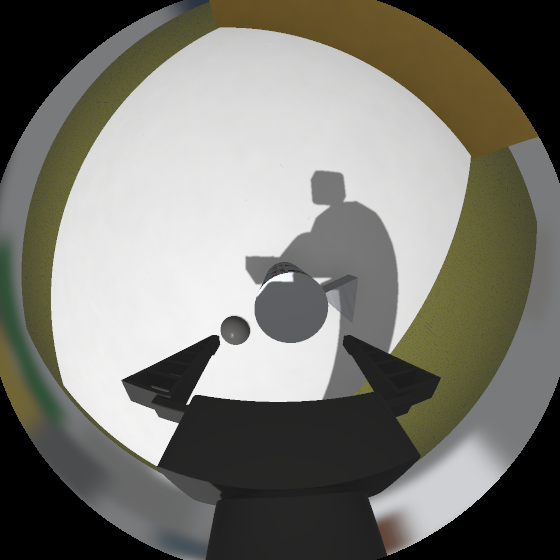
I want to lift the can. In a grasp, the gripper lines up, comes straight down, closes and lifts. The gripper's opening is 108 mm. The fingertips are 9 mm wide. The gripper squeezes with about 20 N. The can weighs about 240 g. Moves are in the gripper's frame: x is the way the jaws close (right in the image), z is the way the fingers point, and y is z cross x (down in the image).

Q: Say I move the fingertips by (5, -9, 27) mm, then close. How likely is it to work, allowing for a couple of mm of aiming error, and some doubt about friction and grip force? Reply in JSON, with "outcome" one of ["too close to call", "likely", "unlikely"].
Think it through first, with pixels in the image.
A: Open fingertips: (231, 320) and (339, 320)
Their height above the table: 90 mm
Way in: clear.
The fingers overlap it by 44 mm from their tips.
They only catch its edge, so the first finger pushes it aside.
Answer: {"outcome": "unlikely"}

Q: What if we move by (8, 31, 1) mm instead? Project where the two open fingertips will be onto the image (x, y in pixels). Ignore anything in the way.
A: (232, 368) and (345, 366)

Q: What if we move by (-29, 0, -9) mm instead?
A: (186, 341) and (313, 346)
